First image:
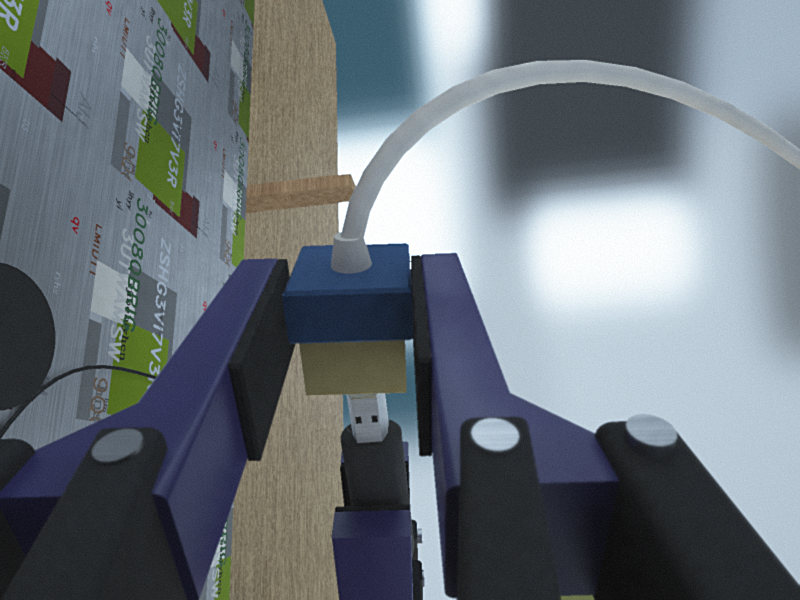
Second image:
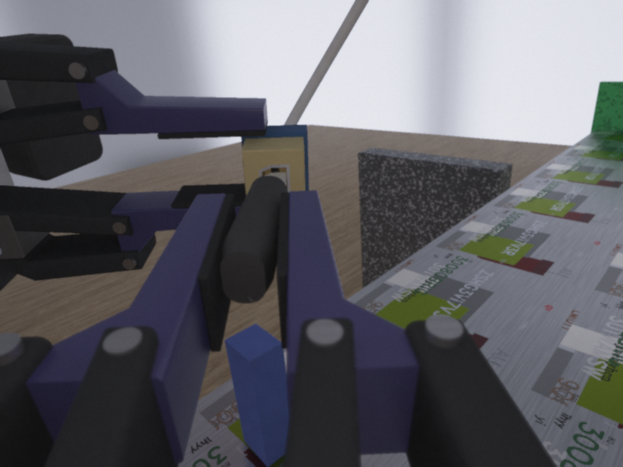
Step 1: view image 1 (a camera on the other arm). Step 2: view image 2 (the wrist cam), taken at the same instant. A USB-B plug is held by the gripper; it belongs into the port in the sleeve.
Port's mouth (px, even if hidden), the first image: (359, 367)
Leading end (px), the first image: (364, 387)
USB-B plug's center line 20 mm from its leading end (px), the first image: (374, 460)
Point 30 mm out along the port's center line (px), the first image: (367, 470)
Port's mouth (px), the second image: (274, 180)
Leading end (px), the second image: (274, 185)
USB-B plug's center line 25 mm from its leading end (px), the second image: (263, 217)
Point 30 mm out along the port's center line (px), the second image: (270, 224)
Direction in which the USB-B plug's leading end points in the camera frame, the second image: [0.03, -0.42, 0.91]
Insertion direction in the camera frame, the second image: [-0.04, -0.48, 0.88]
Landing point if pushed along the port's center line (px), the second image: (275, 178)
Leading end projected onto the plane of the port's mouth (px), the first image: (362, 366)

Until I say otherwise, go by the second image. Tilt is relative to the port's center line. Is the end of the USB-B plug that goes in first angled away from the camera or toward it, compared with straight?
away

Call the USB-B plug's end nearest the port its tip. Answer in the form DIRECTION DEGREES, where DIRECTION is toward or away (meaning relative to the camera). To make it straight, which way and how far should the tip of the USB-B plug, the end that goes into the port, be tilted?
toward 2.9

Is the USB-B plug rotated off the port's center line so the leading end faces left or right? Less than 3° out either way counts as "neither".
Right

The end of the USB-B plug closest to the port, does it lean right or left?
It leans right.

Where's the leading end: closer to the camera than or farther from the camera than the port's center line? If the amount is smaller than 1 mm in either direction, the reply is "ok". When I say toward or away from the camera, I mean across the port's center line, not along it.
ok

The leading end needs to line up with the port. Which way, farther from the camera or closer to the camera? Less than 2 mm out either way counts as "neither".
neither

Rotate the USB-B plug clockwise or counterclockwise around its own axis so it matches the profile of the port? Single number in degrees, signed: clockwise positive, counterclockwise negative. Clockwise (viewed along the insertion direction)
0.0

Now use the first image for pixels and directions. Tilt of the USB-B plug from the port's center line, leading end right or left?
Left

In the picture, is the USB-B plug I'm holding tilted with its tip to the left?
Yes

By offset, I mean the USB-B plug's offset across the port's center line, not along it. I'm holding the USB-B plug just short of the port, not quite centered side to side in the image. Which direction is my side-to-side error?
Rightward.

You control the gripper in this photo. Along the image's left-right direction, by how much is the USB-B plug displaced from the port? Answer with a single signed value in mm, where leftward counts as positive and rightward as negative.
-0.8 mm
